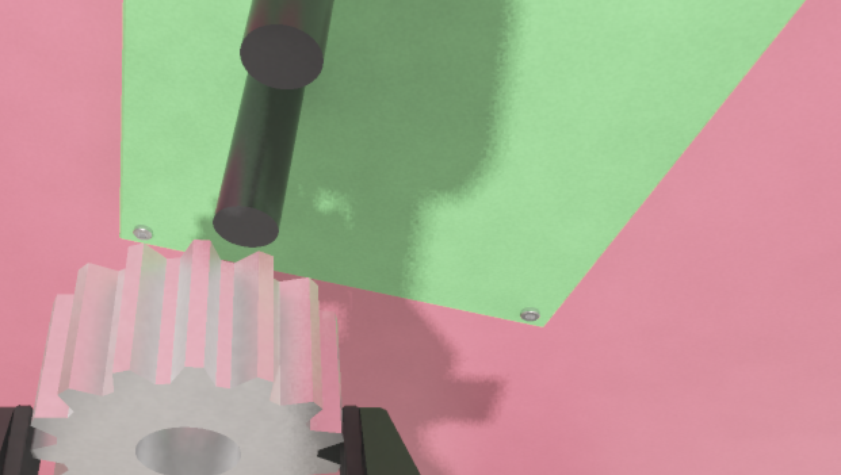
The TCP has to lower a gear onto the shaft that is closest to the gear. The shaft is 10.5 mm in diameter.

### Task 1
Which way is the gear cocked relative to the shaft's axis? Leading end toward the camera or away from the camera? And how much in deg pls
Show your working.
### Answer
Leading end at [195, 334]
10 mm back along its center line: [190, 411]
If it were straight, that would be at [177, 414]
The difference has a component of 4.5 px toward the camera
At about 3.97 px/mm, that's 4.5 / 3.97 = 1.1 mm
Its rear end leans asin(1.1 / 10) = 6° that way, so its leading end points away from the camera
Final answer: 6 degrees away
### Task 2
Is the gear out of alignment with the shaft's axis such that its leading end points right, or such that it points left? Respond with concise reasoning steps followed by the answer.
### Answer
Leading end at [195, 334]
10 mm back along its center line: [190, 411]
If it were straight, that would be at [177, 414]
The difference has a component of 12.5 px right
At about 9.49 px/mm, that's 12.5 / 9.49 = 1.3 mm
Its rear end leans asin(1.3 / 10) = 7° that way, so its leading end points left
Final answer: left
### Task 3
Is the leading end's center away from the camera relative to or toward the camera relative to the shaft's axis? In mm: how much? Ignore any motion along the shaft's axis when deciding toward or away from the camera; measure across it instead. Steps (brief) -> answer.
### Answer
Leading end at [195, 334], shaft at [281, 58]
Gap along the axis ≈ 35.0 mm
Pushed straight on, it lands at [246, 109]
Its miss has a component of 58.3 px away from the camera
Scale that way ≈ 5.68 px/mm
Offset = 58.3 / 5.68 = 10.3 mm
Final answer: 10.3 mm away
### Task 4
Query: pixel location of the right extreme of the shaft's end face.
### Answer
[322, 67]
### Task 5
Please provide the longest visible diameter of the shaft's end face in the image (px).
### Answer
84
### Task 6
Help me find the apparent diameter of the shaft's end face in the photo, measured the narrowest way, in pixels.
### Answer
63
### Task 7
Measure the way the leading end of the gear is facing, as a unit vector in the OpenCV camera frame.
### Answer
[-0.01, -0.79, 0.62]
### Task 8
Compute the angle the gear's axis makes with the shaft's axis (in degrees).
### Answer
10
